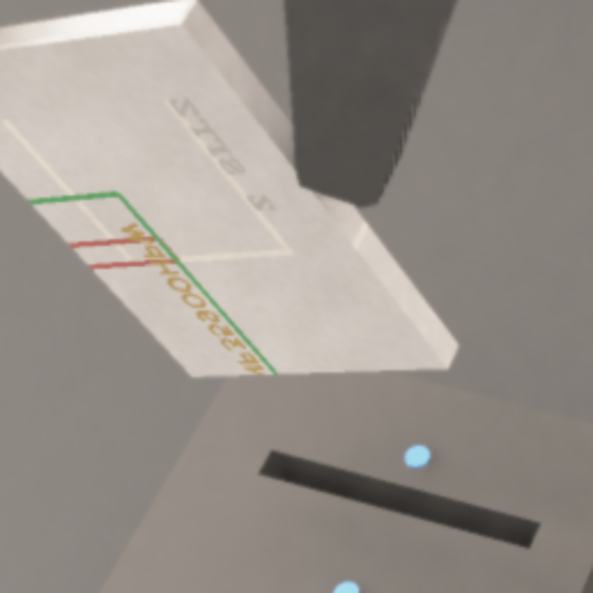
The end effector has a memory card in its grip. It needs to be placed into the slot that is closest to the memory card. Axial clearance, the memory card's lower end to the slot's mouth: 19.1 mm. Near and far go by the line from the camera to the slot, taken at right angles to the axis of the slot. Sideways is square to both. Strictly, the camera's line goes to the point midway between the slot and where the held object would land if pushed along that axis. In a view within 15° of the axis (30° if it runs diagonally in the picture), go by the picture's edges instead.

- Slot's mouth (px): (397, 498)
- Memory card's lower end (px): (322, 363)
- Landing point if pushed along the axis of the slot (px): (378, 503)
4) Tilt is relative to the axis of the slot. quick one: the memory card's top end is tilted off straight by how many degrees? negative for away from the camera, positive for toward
-14°
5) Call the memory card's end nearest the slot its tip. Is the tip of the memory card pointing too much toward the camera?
Yes
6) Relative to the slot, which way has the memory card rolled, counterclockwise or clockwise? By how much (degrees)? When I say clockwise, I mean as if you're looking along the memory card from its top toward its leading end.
3 degrees counterclockwise
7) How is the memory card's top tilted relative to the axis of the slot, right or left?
Left
